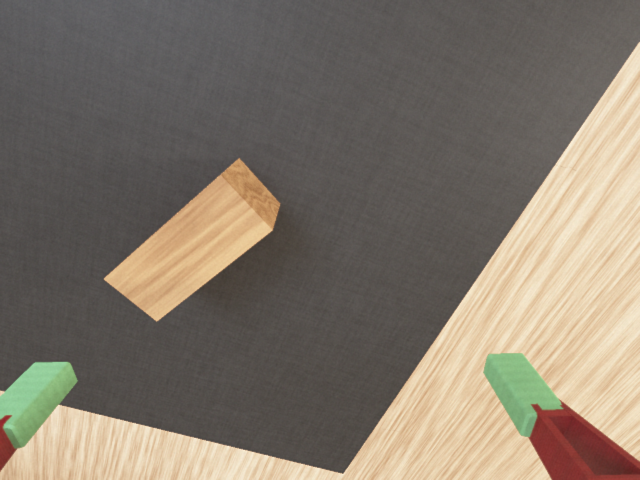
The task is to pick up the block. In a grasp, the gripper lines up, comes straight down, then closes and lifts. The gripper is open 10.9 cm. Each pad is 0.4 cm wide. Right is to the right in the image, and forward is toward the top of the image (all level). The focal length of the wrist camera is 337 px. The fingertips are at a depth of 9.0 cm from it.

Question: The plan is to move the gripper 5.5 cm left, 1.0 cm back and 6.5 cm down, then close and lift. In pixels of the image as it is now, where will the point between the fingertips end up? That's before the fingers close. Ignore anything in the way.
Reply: (173, 276)

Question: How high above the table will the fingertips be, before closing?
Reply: 0.7 cm

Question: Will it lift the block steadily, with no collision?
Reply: No.
